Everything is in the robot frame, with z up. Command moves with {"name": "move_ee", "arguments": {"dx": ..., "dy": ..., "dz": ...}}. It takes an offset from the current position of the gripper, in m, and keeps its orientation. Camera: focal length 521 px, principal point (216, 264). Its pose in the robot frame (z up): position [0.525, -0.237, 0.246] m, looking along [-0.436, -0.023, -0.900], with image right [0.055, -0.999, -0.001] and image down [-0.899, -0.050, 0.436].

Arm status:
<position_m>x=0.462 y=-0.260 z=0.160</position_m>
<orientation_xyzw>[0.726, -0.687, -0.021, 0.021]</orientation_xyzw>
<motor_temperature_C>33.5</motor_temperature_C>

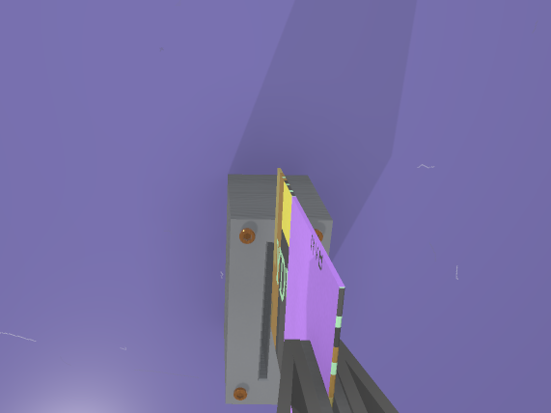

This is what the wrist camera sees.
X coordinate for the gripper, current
0.462
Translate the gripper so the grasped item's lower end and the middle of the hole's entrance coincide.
{"name": "move_ee", "arguments": {"dx": -0.027, "dy": -0.001, "dz": -0.004}}
